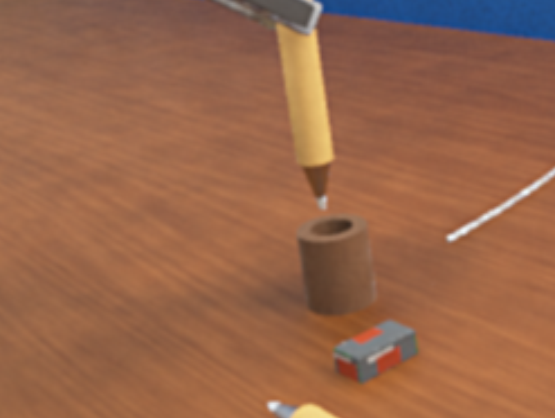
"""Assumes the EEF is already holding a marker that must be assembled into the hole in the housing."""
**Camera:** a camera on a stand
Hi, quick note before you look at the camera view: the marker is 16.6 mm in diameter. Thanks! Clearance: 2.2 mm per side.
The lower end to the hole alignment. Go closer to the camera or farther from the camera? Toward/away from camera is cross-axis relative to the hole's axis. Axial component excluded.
farther

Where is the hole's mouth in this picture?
x=331, y=227

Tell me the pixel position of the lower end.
x=322, y=208

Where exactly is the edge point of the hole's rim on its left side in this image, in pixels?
x=309, y=230

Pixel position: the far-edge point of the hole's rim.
x=330, y=219

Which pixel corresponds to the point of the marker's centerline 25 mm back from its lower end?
x=314, y=157

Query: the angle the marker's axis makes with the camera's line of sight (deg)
70.0

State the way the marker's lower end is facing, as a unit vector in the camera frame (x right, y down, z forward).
[0.12, 0.96, 0.26]

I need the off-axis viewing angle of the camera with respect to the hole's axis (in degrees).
69.0

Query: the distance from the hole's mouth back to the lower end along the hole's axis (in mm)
14

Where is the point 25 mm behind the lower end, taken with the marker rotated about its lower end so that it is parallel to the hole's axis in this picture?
x=314, y=157

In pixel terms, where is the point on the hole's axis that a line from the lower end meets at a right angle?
x=327, y=200

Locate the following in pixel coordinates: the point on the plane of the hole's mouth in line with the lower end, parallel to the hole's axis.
x=326, y=236
